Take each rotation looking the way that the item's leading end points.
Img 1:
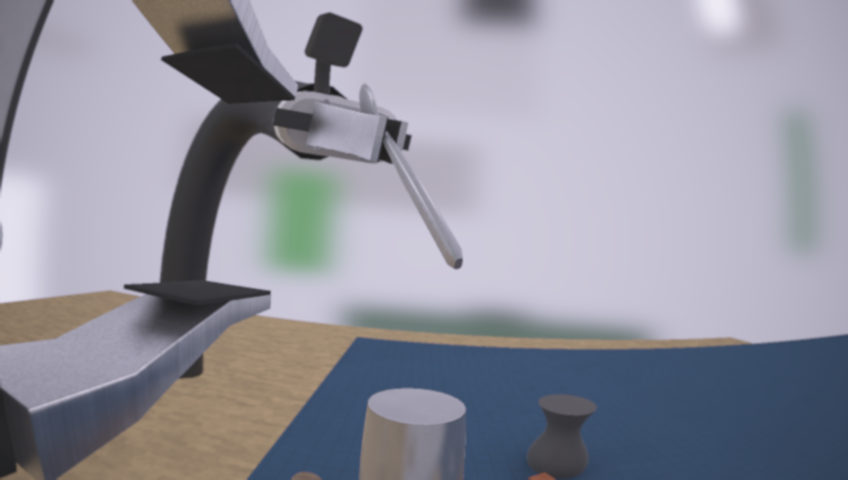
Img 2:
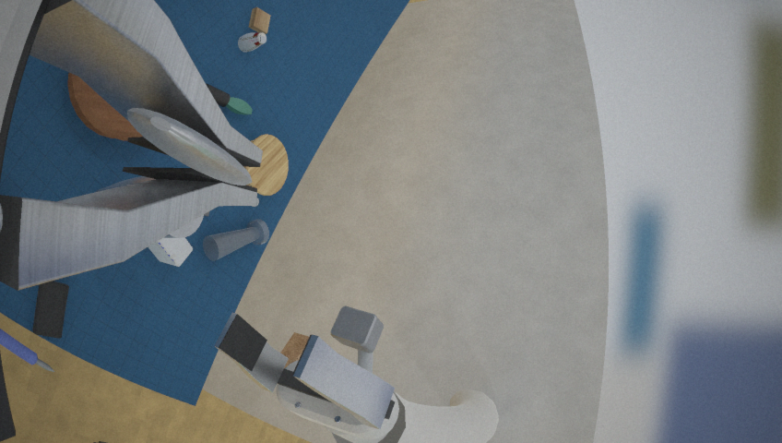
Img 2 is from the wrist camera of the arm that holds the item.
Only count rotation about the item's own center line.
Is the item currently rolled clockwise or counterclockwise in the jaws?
Clockwise

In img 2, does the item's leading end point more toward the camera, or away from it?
Away
